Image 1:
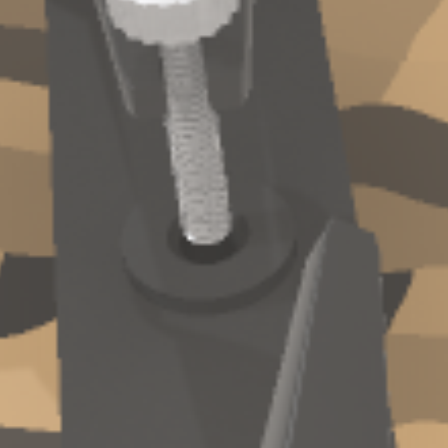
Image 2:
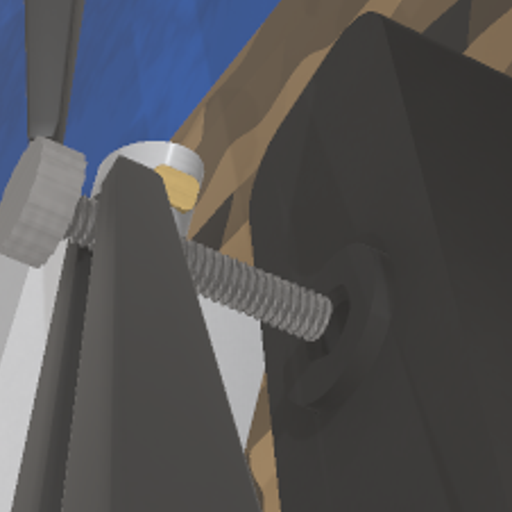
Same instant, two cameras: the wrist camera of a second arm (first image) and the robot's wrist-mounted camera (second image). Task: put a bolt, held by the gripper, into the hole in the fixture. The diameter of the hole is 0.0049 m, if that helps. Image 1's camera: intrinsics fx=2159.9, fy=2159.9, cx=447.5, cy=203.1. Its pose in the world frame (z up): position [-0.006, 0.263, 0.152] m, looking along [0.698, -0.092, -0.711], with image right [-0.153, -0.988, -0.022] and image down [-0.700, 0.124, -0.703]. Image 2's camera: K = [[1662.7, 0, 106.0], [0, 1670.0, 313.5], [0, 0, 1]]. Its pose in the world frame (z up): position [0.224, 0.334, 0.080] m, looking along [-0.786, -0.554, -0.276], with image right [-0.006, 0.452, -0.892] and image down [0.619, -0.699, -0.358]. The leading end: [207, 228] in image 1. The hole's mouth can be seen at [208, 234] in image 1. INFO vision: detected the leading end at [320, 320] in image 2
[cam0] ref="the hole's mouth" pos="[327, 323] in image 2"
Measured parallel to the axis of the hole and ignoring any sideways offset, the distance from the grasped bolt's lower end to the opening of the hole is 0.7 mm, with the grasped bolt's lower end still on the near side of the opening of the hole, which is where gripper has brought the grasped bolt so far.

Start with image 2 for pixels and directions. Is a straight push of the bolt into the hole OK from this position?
Yes. It's lined up and straight, so push it straight in.

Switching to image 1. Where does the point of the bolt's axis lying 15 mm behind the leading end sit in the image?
[187, 90]

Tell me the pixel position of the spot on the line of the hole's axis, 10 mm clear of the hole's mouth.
[195, 145]

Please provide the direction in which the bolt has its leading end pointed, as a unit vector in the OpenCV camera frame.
[0.02, 0.70, 0.71]

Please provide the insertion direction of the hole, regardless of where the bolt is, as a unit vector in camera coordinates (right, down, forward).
[0.02, 0.70, 0.71]

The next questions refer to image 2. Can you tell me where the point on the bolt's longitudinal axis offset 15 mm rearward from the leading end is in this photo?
[157, 252]

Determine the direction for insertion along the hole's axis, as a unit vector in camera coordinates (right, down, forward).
[0.89, 0.36, 0.28]

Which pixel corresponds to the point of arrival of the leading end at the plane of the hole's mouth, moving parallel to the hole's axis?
[327, 323]

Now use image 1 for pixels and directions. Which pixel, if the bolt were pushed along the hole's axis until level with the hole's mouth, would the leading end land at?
[208, 234]
